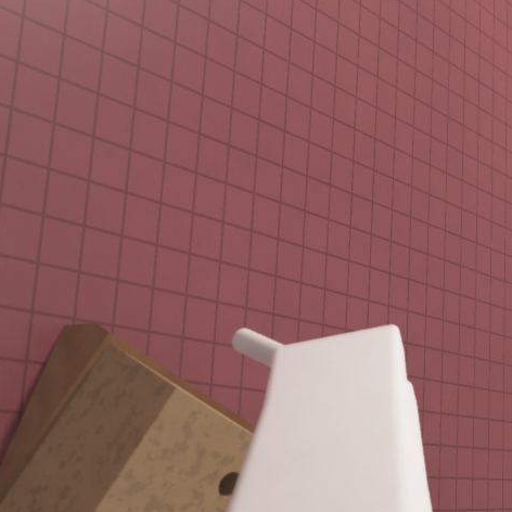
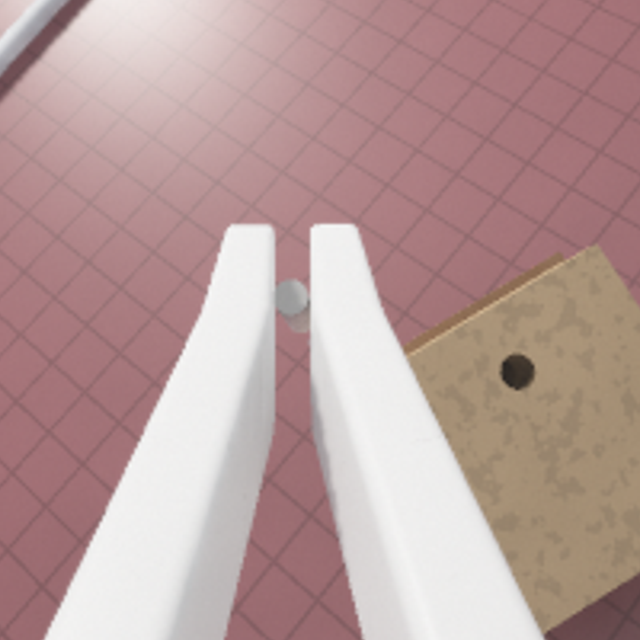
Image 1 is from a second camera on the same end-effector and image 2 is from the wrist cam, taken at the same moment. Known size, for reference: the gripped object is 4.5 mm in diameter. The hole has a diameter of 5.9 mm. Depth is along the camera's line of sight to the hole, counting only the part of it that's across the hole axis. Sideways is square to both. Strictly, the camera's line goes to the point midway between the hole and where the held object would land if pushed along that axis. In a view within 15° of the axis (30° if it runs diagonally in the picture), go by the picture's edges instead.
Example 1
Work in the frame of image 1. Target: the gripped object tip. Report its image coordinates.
x=242, y=340
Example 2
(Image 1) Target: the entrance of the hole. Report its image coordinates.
x=230, y=485
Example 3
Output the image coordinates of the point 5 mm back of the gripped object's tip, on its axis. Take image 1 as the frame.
x=257, y=346
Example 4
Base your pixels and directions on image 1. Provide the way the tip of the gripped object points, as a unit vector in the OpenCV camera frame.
[-0.60, -0.18, 0.78]
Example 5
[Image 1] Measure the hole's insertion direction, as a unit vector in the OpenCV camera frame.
[-0.61, -0.22, 0.76]
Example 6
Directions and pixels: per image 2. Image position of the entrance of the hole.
x=517, y=371
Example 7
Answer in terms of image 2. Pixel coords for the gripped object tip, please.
x=301, y=318
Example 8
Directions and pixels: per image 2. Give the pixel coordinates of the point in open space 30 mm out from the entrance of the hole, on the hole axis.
x=559, y=366
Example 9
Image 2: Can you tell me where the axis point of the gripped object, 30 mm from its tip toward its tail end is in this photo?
x=293, y=301
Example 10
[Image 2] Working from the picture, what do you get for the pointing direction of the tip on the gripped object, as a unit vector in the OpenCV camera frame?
[0.07, 0.22, 0.97]
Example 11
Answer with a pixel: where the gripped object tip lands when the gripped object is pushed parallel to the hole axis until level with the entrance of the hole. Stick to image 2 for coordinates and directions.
x=300, y=323
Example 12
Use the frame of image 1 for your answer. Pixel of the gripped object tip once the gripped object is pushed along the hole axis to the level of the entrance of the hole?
x=211, y=323
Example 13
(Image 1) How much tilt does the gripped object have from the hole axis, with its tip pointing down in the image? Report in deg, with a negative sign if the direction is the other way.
1.5
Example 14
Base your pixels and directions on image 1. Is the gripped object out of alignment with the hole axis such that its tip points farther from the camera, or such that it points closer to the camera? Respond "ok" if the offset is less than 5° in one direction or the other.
ok
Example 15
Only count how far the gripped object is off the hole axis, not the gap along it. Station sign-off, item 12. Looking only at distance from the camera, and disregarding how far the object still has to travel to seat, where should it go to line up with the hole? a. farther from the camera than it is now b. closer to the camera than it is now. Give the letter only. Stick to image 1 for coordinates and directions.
a
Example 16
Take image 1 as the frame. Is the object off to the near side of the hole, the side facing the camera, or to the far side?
near
